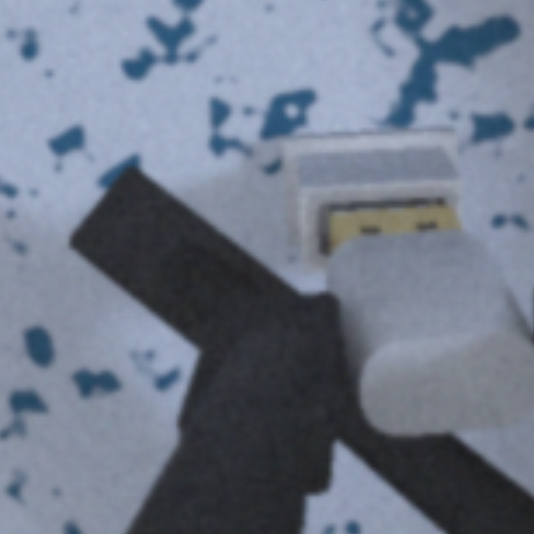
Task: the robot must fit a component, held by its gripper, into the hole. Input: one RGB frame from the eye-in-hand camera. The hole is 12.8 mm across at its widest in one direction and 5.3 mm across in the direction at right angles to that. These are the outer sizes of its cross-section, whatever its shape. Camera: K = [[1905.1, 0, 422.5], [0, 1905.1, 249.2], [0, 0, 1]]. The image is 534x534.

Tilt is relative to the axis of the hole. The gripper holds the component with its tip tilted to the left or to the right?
The tip is tilted to the left.

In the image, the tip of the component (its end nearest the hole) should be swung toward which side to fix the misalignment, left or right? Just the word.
right

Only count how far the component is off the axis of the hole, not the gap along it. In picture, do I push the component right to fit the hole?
No

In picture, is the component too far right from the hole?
Yes

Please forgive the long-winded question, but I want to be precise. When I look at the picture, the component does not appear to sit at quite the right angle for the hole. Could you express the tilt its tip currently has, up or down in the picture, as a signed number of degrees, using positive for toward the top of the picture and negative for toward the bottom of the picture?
+9°

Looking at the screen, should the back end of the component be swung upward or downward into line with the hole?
upward

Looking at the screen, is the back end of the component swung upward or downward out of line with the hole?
downward
